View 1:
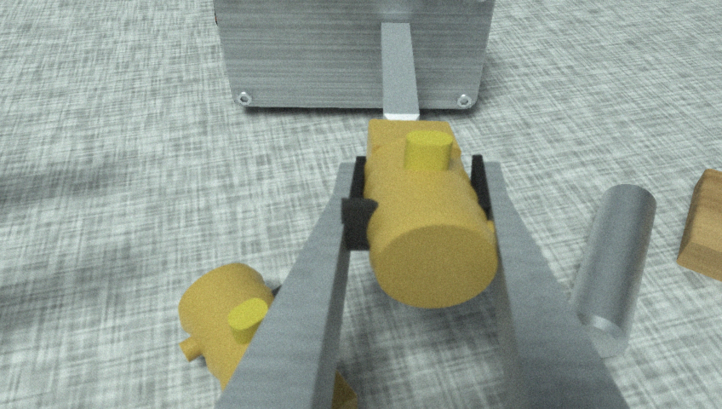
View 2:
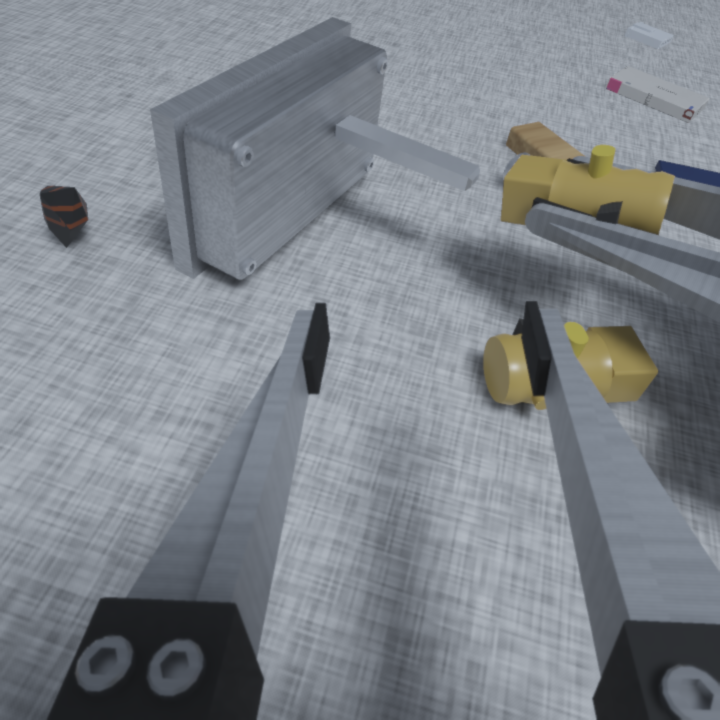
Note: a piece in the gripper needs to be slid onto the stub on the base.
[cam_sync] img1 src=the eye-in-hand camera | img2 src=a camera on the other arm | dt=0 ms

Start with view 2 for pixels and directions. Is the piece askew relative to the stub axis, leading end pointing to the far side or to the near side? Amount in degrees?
Far side, 4°
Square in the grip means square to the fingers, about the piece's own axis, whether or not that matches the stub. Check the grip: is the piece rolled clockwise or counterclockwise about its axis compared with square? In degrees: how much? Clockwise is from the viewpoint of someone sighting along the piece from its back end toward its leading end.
Clockwise, 6°
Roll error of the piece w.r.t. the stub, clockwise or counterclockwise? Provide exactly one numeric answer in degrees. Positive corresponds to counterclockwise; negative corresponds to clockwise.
-3
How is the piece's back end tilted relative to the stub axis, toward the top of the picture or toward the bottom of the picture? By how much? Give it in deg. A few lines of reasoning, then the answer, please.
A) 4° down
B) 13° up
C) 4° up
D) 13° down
Leading end at (510, 187)
30 mm back along its center line: (600, 200)
If it were straight, that would be at (593, 220)
The difference has a component of 21.5 px toward the top of the picture
At about 3.21 px/mm, that's 21.5 / 3.21 = 6.7 mm
Its back end leans asin(6.7 / 30) = 13° that way, so its leading end points toward the bottom of the picture
Answer: B
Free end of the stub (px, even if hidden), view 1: (401, 124)
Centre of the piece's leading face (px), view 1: (406, 148)
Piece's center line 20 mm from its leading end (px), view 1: (416, 187)
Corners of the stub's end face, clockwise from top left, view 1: (388, 120), (414, 121), (413, 128), (388, 128)
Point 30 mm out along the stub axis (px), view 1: (406, 199)
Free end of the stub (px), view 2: (475, 179)
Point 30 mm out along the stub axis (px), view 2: (554, 211)
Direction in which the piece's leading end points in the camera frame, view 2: [-0.89, -0.24, 0.39]
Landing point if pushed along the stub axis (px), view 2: (477, 174)
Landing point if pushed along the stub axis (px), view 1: (404, 119)
